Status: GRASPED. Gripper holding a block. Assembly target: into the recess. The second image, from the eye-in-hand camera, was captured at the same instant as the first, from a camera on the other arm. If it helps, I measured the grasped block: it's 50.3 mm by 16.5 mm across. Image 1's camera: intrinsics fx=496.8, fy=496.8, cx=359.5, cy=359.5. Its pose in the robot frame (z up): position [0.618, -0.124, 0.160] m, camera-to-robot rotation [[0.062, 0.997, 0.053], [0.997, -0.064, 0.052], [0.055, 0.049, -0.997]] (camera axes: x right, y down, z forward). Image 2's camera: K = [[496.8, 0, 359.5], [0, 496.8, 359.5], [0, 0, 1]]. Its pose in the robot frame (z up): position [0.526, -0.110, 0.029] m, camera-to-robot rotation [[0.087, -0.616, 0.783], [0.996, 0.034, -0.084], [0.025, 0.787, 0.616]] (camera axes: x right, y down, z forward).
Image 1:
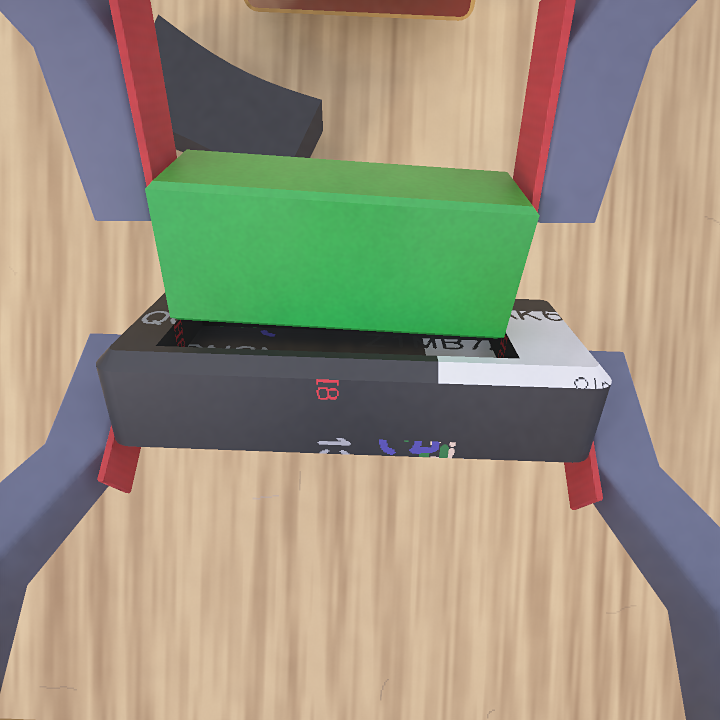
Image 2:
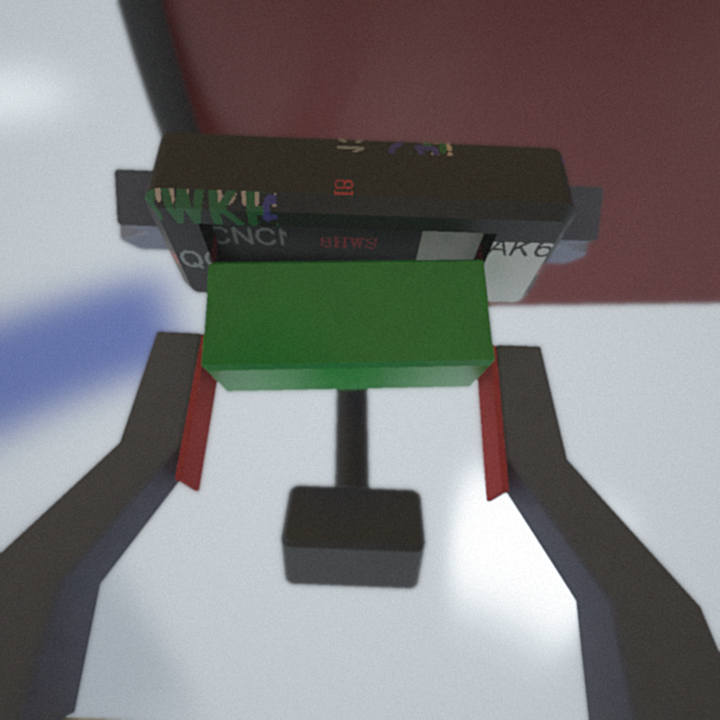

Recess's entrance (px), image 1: (341, 323)
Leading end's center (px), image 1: (340, 304)
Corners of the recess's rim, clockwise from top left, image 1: (198, 295), (491, 305), (520, 358), (155, 345)
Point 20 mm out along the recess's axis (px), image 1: (342, 201)
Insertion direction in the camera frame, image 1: [-0.03, 0.88, 0.48]
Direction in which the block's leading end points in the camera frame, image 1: [-0.06, 0.80, 0.60]
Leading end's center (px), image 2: (347, 279)
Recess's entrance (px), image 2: (348, 263)
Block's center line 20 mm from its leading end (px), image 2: (349, 375)
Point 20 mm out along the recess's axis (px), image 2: (345, 352)
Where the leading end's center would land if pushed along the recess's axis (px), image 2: (347, 264)
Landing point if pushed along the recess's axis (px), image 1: (340, 323)
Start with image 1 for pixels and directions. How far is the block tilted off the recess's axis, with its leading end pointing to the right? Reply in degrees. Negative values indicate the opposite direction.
-2
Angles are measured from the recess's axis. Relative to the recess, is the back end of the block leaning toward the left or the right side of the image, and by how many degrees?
Toward the right side, 2 degrees
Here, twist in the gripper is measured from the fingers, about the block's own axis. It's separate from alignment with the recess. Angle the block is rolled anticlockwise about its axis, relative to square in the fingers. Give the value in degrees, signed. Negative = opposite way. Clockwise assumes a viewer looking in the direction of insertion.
0
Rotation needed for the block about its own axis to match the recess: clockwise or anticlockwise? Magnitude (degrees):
Clockwise, 1 degree
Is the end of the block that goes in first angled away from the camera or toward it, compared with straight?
away
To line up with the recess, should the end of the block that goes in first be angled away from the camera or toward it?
toward
